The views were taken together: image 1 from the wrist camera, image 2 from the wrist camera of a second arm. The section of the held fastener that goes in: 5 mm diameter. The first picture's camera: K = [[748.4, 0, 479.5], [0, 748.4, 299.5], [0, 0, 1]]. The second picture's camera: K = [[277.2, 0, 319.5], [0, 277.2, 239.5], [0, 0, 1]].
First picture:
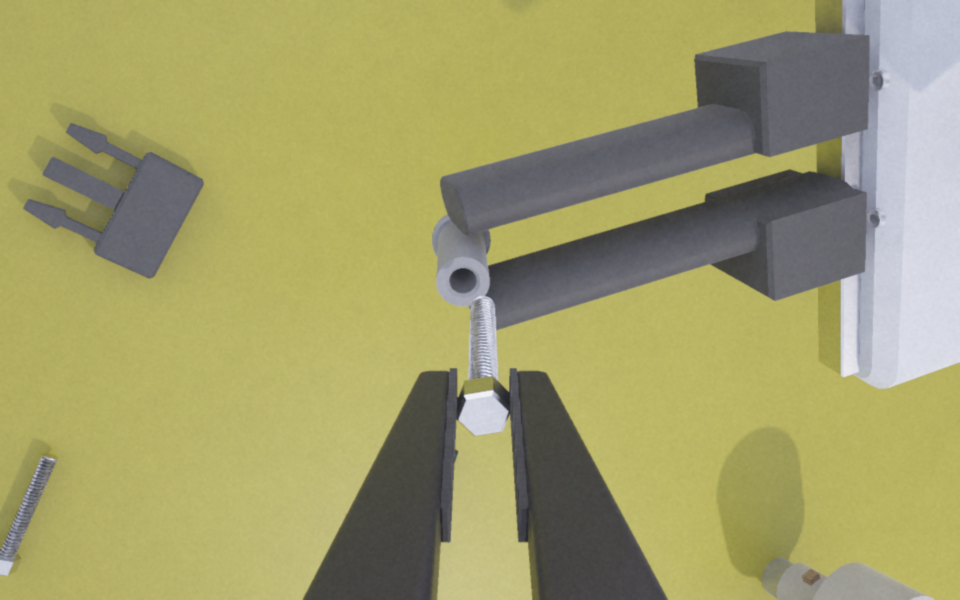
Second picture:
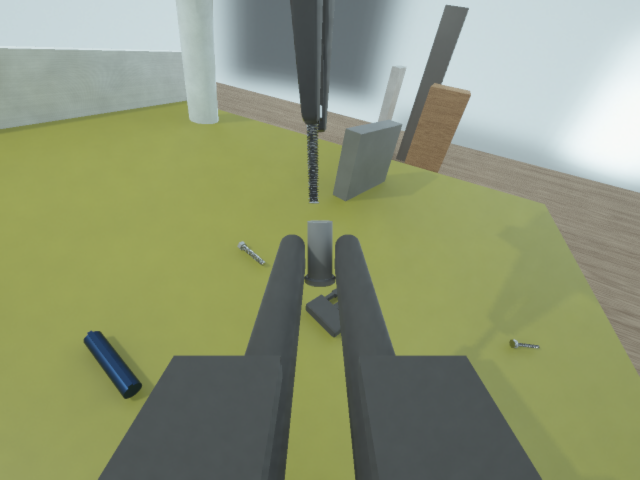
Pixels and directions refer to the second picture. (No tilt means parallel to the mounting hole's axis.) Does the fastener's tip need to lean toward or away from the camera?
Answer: It needs to lean away from the camera.

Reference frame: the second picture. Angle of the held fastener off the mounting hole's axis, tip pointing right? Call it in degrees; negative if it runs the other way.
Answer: 1

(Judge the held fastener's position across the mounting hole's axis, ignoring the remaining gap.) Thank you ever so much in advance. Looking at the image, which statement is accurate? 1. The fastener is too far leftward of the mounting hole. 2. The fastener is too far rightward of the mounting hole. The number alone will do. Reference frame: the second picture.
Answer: 1

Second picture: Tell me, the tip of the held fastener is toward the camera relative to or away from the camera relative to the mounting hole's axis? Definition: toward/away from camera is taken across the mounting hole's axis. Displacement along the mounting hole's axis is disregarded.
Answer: toward

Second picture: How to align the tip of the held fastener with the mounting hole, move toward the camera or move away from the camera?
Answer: away
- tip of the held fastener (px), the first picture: x=482, y=306
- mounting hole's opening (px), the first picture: x=463, y=282
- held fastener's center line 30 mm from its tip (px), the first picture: x=483, y=385
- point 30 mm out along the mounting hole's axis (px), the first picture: x=465, y=349
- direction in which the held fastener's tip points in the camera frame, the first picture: [0.00, -0.43, 0.90]
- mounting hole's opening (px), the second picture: x=319, y=221
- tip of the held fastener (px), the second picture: x=313, y=203
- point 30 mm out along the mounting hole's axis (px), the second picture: x=319, y=150
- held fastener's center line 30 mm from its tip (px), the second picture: x=312, y=129
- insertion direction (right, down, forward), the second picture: [0.00, 0.99, 0.17]
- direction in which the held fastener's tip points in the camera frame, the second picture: [0.01, 0.99, 0.13]
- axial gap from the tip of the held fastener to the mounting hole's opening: 8.0 mm
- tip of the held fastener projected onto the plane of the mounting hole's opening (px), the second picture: x=313, y=222
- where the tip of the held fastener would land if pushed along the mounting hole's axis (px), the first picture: x=481, y=290

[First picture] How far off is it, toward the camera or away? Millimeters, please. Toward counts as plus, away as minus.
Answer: -2.2 mm

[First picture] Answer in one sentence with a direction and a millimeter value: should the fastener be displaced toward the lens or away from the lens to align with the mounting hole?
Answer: It should be displaced 2.2 mm toward the lens.
